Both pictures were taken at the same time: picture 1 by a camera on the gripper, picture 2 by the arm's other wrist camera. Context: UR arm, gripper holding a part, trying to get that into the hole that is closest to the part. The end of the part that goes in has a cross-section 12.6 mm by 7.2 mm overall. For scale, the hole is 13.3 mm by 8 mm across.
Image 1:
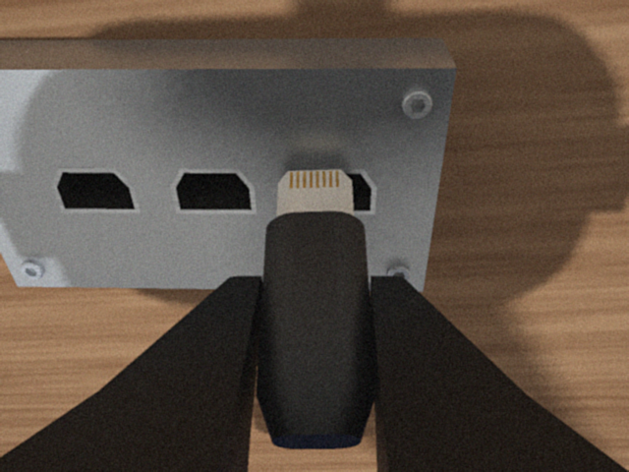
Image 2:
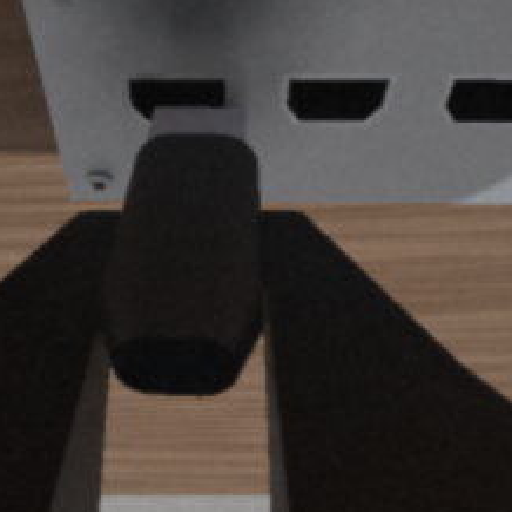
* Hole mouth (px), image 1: [334, 192]
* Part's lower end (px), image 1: [315, 183]
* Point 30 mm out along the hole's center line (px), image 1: [332, 315]
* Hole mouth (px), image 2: [177, 100]
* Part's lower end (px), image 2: [200, 129]
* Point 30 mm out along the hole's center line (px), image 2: [166, 288]
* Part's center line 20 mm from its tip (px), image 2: [191, 214]
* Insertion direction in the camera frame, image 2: [0.03, -0.75, 0.67]
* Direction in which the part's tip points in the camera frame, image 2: [0.07, -0.52, 0.85]
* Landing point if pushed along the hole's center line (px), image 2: [201, 117]
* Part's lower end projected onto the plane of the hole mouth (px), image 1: [315, 176]

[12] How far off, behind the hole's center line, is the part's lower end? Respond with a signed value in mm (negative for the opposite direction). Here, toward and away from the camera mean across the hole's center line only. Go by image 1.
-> -3

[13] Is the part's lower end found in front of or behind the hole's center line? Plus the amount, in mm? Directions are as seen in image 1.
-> In front, 3 mm

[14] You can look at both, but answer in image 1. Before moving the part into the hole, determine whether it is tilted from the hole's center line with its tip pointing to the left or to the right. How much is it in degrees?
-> Left, 2.5°

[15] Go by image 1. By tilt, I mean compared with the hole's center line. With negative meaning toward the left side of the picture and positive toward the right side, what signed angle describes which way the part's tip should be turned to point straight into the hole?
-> +2.5°

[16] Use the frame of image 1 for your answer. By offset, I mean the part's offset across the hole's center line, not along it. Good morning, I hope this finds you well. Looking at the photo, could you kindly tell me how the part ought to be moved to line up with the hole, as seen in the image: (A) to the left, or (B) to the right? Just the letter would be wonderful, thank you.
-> B

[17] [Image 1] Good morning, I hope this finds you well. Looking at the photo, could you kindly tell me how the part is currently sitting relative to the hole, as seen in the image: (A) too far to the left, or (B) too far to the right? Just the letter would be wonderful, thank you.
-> A

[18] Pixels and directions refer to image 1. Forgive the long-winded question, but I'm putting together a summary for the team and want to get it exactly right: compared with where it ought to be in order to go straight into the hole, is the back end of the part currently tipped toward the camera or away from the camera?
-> Away

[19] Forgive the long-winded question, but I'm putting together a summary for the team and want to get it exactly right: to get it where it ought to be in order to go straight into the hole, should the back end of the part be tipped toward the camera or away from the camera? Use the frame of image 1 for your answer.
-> Toward
